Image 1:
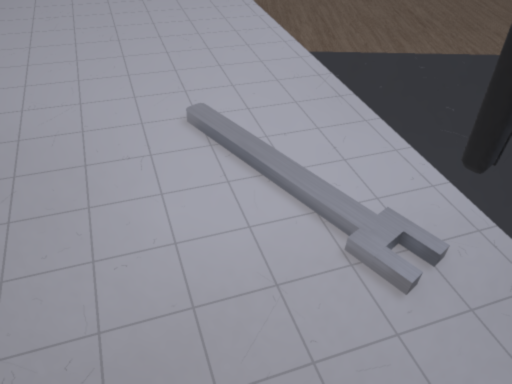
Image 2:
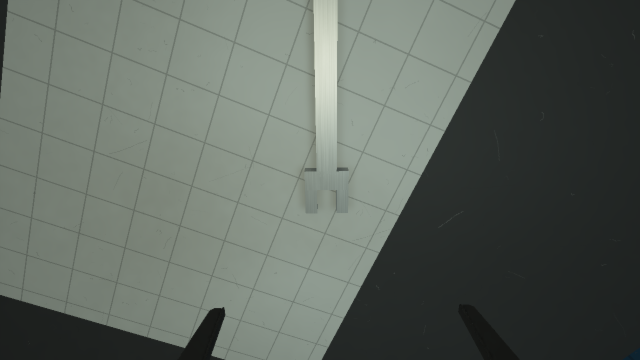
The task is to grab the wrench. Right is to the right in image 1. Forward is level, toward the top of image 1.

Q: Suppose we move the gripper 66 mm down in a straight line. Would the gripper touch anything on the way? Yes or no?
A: No
